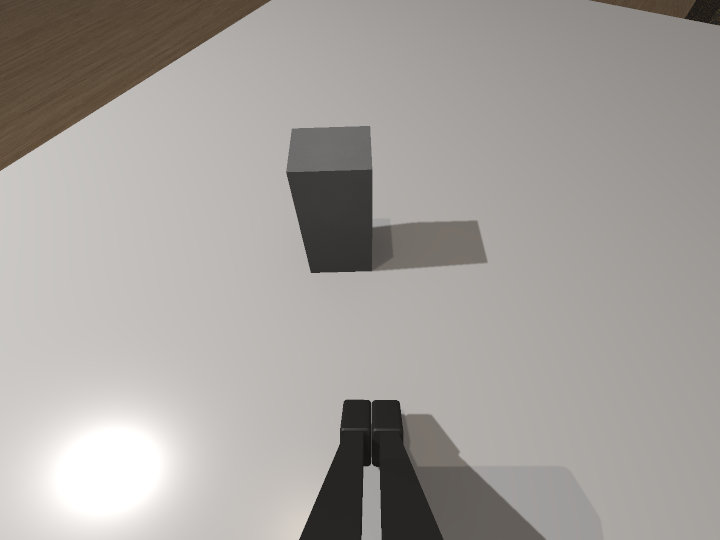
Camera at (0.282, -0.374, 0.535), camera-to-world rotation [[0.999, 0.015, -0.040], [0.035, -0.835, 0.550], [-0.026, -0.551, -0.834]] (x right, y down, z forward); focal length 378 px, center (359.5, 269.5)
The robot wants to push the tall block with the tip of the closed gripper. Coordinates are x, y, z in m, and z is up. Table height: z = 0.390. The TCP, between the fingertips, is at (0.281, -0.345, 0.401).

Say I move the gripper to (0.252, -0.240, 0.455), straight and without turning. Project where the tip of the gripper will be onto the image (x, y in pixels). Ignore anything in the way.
(298, 86)

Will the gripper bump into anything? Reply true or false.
true

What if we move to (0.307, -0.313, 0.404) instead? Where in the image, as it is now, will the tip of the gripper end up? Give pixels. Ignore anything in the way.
(442, 328)

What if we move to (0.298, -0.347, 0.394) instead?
(420, 428)
